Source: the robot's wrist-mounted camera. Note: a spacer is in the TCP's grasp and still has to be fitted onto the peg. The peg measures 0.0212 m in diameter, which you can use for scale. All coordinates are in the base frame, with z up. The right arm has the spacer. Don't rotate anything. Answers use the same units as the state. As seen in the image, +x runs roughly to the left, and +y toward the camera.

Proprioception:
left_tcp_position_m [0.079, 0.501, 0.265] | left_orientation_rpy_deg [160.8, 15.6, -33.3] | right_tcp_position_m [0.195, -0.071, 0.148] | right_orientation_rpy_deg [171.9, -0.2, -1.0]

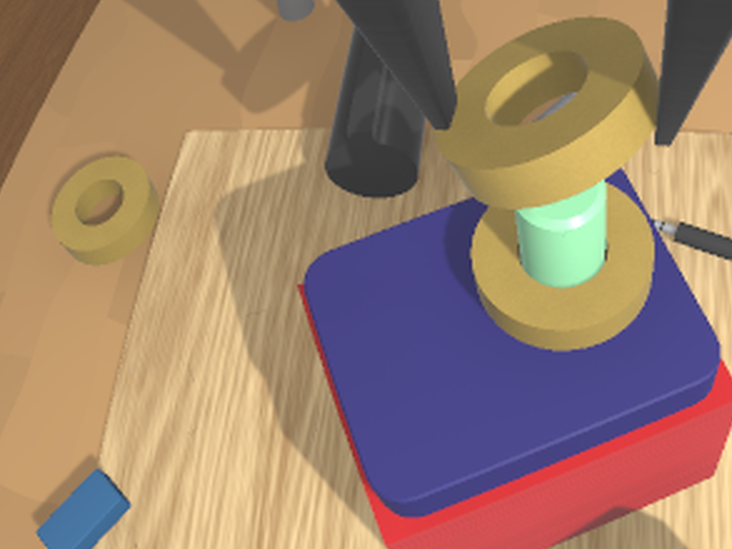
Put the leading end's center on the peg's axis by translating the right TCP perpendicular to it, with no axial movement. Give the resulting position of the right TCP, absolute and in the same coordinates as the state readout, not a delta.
[0.196, -0.071, 0.148]
